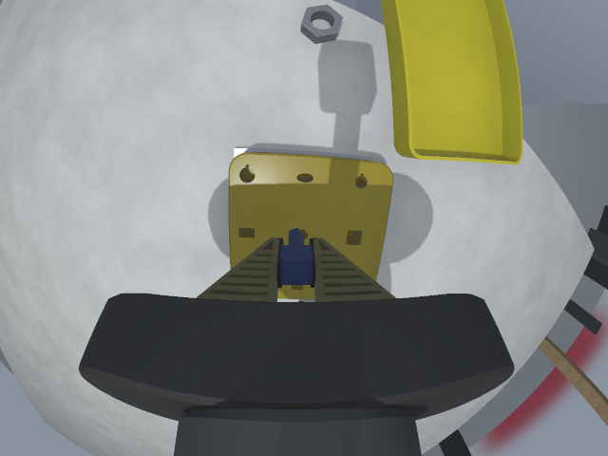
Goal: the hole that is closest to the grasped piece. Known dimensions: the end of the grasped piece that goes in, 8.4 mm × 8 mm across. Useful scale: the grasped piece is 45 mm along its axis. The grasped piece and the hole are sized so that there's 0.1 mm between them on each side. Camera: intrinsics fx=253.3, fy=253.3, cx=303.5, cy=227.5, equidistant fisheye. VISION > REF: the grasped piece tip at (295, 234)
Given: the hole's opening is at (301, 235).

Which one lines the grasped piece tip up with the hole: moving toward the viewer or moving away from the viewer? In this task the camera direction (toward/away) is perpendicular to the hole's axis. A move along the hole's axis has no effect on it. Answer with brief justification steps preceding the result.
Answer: Tip at (295, 234), hole at (301, 235)
Gap along the axis ≈ 17.3 mm
Pushed straight in, it lands at (294, 225)
Its miss has a component of 10.9 px toward the viewer
Scale that way ≈ 1.53 px/mm
Offset = 10.9 / 1.53 = 7.1 mm
=> away
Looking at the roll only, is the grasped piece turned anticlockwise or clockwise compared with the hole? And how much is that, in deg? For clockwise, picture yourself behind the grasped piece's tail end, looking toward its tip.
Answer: anticlockwise, 3 degrees
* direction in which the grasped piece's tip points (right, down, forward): [-0.04, -0.30, 0.95]
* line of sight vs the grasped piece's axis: 19 degrees
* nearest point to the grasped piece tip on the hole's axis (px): (302, 245)
